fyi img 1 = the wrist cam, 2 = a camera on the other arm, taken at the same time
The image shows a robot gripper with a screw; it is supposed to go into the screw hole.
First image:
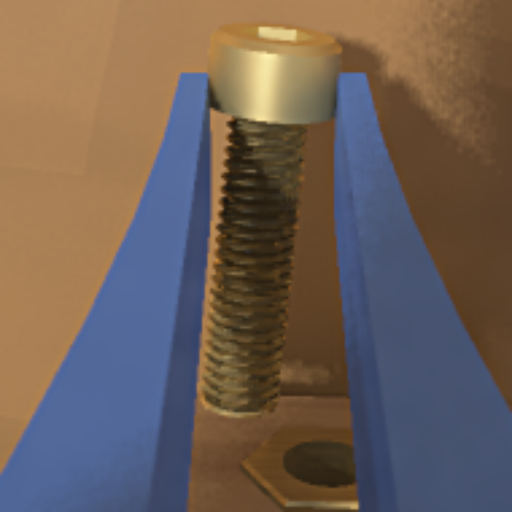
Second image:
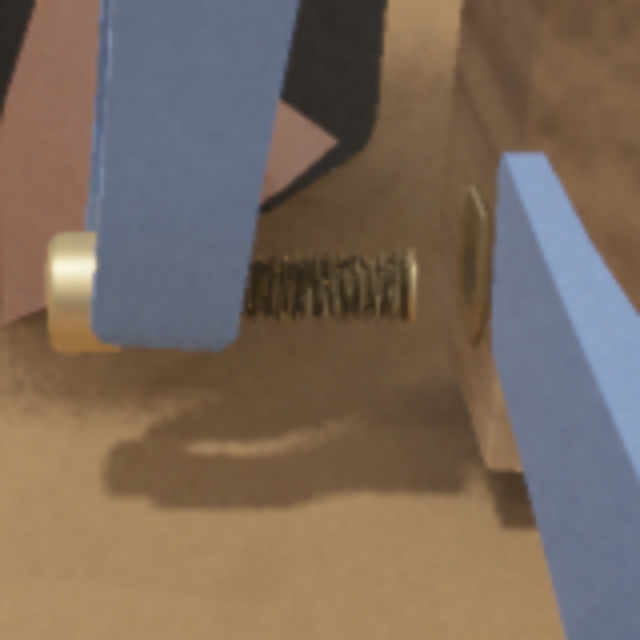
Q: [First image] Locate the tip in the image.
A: (238, 402)
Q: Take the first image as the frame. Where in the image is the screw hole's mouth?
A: (326, 463)
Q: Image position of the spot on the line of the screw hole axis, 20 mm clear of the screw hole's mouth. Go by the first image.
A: (339, 282)
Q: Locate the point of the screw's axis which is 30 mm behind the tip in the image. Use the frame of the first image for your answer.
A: (269, 109)
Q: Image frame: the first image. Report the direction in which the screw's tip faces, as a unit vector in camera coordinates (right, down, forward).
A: [-0.10, 0.97, 0.24]
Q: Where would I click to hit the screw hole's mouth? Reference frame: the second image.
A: (468, 264)
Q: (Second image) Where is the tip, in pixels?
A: (413, 285)
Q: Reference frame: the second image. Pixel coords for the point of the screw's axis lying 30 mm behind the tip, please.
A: (121, 291)
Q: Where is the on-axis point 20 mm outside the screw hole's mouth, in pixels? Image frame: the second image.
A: (283, 260)
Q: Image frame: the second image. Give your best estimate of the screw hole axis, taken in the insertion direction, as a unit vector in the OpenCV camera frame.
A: [1.00, 0.02, 0.07]
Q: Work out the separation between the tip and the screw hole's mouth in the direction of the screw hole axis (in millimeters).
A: 7 mm
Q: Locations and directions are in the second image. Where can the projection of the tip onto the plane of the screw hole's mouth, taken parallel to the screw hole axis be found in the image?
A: (484, 287)
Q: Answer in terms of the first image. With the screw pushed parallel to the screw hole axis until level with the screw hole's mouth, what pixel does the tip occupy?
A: (235, 468)
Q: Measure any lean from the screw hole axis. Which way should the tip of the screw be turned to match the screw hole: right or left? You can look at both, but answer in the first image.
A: Right
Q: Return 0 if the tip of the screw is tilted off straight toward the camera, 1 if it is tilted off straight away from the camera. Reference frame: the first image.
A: 0
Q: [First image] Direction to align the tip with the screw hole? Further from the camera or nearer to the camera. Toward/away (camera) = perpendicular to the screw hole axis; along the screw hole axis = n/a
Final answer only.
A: Further
